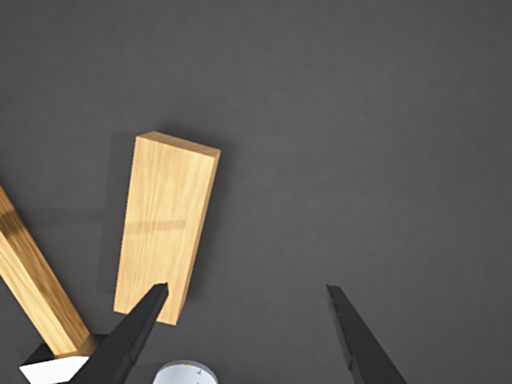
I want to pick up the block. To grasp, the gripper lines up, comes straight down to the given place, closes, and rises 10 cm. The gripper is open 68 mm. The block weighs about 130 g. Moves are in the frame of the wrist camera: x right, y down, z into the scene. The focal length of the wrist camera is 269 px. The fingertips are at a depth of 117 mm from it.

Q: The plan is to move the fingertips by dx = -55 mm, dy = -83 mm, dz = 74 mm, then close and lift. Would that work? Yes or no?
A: No

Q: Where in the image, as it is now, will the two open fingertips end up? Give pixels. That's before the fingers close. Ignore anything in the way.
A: (125, 134) and (220, 134)

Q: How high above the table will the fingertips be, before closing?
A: 10 mm

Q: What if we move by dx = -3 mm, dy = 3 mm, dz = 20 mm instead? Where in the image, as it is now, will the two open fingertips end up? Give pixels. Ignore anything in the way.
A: (176, 280) and (310, 282)

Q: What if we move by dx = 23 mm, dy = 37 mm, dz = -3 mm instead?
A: (221, 377) and (382, 381)

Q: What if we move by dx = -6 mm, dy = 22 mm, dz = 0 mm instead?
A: (156, 339) and (312, 342)

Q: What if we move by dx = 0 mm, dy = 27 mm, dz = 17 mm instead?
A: (179, 330) and (316, 332)

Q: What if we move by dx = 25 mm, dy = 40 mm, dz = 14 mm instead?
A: (228, 359) and (369, 362)

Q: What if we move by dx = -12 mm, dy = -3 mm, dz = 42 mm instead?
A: (170, 257) and (285, 259)

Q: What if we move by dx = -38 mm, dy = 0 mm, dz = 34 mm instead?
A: (120, 266) and (241, 268)

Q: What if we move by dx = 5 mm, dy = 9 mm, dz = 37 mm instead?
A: (198, 281) and (317, 283)
